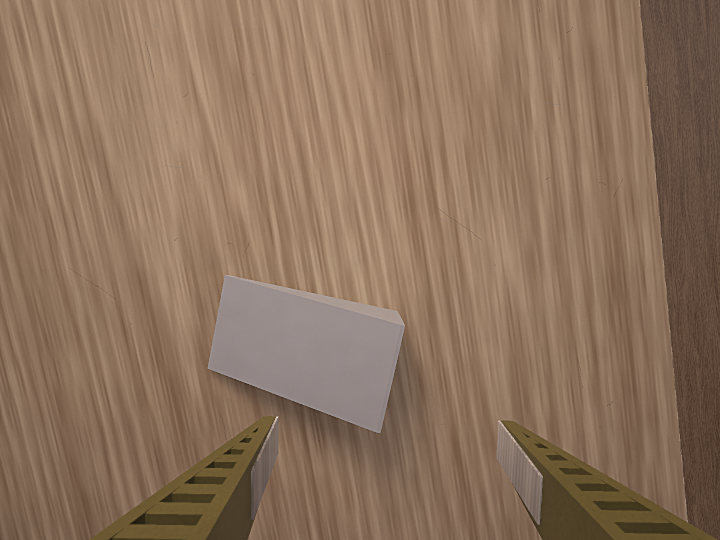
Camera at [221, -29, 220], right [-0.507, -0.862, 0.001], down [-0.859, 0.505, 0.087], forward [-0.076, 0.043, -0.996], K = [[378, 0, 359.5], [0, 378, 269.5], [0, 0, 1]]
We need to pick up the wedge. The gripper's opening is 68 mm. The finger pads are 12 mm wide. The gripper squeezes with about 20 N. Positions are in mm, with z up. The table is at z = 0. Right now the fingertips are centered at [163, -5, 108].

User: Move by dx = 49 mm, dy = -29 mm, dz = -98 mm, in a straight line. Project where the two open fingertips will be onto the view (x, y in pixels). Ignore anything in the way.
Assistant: [315, 245] and [437, 247]

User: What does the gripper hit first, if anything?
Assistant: Nothing

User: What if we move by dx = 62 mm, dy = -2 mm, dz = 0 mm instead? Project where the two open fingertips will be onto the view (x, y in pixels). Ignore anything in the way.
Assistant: [175, 258] and [404, 262]

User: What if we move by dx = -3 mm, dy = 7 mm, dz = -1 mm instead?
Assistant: [266, 451] and [481, 455]

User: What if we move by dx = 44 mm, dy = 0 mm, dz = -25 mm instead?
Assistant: [229, 300] and [415, 304]

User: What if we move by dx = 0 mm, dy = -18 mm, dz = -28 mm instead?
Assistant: [334, 373] and [511, 377]

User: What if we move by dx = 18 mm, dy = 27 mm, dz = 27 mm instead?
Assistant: [115, 486] and [400, 492]
